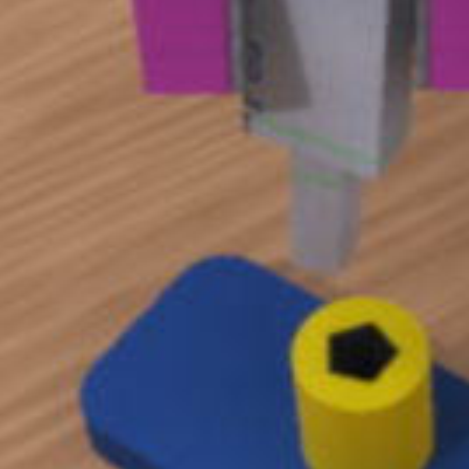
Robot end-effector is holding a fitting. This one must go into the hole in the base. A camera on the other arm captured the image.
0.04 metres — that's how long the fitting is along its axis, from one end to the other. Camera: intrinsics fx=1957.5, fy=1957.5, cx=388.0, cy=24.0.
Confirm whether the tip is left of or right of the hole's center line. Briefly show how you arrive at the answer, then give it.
Tip at (321, 251), hole at (360, 352)
Gap along the axis ≈ 19.2 mm
Pushed straight in, it lands at (333, 370)
Its miss has a component of 28.4 px left
Scale that way ≈ 9.85 px/mm
Offset = 28.4 / 9.85 = 2.9 mm
Answer: Left
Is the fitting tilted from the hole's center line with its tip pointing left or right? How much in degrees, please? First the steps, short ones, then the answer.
Tip at (321, 251)
20 mm back along its center line: (327, 88)
If it were straight, that would be at (307, 107)
The difference has a component of 22.0 px right
At about 11.43 px/mm, that's 22.0 / 11.43 = 1.9 mm
Its back end leans asin(1.9 / 20) = 5° that way, so its tip points left
Answer: Left, 5 deg
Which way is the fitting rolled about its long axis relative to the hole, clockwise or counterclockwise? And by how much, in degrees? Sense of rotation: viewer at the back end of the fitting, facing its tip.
Counterclockwise, 9 deg
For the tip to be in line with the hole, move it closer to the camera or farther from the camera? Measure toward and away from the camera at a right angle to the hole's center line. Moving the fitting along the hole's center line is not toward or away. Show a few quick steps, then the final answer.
Tip at (321, 251), hole at (360, 352)
Gap along the axis ≈ 19.2 mm
Pushed straight in, it lands at (333, 370)
Its miss has a component of 15.1 px closer to the camera
Scale that way ≈ 8.12 px/mm
Offset = 15.1 / 8.12 = 1.9 mm
Answer: Farther
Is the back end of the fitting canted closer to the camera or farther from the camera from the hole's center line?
Farther
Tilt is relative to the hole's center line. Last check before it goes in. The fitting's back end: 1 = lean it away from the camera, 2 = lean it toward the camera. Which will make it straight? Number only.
2
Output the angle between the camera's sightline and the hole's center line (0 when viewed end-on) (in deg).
36 deg
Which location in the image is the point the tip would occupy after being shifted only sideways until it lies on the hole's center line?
(350, 233)
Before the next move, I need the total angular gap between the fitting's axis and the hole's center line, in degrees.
8 deg
